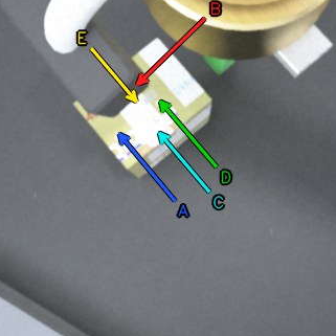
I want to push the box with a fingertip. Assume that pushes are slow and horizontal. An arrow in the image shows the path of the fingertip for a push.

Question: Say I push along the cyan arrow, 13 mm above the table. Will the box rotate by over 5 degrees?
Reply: No.
